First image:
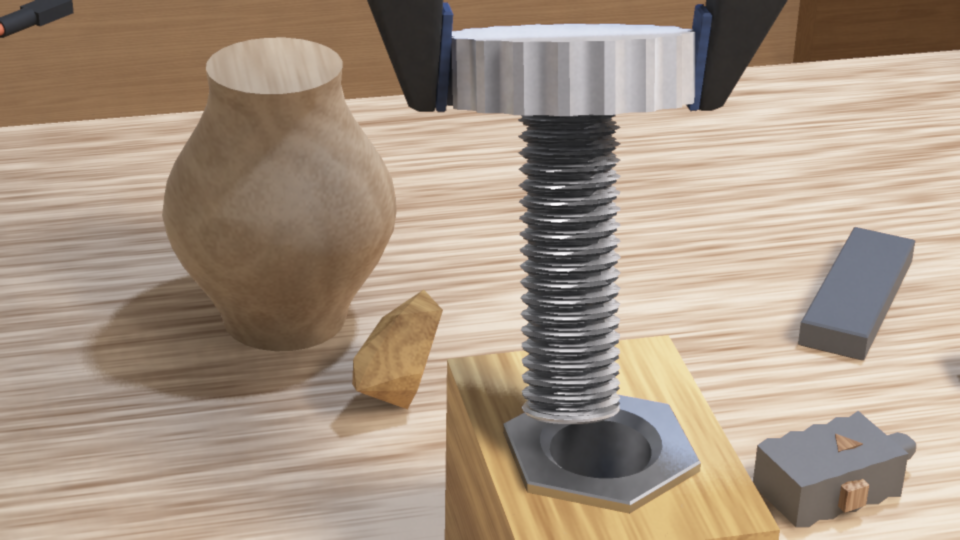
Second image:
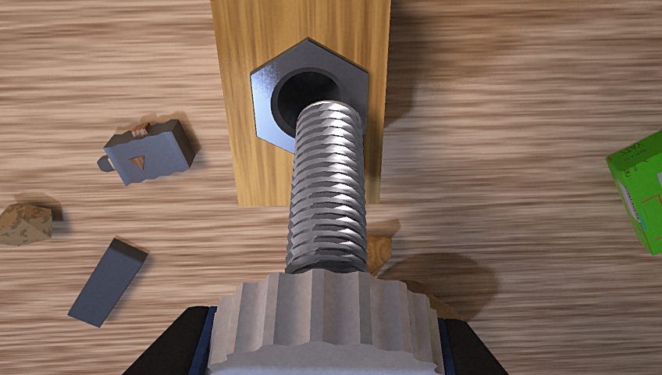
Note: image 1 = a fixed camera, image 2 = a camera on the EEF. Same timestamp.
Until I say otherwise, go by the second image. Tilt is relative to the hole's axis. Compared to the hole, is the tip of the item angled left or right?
Right.
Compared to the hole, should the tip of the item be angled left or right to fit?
Left.
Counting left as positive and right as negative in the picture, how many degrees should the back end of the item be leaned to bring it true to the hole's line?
-2°
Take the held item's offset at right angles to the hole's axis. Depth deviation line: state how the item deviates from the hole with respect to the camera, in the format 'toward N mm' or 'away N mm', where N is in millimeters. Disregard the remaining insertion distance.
away 3.2 mm
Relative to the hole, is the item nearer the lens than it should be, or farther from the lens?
Farther
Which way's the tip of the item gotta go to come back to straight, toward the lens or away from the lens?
Away
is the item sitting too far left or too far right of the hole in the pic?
too far right
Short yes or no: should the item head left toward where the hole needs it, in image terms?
Yes
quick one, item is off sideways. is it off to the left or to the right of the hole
to the right
